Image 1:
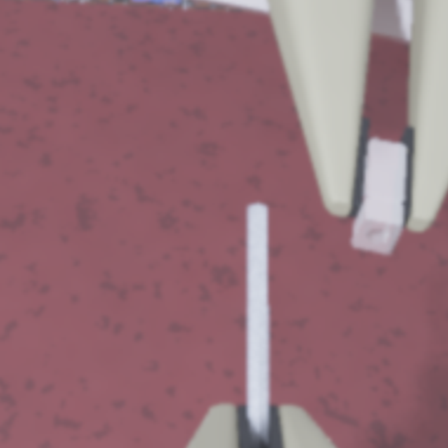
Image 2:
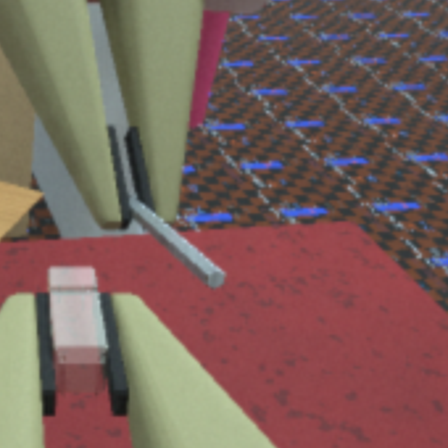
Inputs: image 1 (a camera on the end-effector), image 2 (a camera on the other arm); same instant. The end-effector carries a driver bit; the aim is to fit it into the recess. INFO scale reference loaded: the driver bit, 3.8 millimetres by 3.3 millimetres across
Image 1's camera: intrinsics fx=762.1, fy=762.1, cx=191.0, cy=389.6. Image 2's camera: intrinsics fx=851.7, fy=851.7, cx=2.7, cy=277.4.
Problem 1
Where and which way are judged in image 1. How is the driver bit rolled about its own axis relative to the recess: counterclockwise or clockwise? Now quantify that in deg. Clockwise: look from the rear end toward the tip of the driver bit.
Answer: Unclear from this view: somewhere between 2° clockwise and 29° counterclockwise. A closer look or another angle would help.
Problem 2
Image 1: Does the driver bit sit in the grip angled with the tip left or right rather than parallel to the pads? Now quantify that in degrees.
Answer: 0°
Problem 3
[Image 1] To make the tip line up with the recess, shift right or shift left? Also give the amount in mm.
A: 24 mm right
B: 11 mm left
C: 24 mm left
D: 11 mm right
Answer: A
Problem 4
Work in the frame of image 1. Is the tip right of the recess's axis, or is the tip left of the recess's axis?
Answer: left
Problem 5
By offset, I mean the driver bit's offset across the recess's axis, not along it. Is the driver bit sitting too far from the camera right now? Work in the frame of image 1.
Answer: No
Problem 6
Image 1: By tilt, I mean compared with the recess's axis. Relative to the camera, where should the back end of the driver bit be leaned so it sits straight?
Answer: Toward the camera
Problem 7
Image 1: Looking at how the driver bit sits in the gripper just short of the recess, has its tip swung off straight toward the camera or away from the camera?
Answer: Its tip has swung 12° toward the camera.
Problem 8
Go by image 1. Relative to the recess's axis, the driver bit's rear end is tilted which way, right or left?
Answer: right
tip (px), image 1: (257, 208)
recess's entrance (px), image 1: (376, 236)
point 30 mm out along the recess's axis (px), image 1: (367, 363)
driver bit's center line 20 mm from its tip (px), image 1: (257, 301)
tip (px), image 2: (215, 279)
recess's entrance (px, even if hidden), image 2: (70, 289)
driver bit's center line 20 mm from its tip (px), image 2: (174, 243)
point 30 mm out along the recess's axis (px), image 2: (60, 209)
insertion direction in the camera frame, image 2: [0.00, 0.51, -0.86]
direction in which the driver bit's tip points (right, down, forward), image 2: [0.16, 0.34, -0.92]
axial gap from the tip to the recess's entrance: 1 mm
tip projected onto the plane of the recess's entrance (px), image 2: (216, 281)
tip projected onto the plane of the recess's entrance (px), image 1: (257, 206)
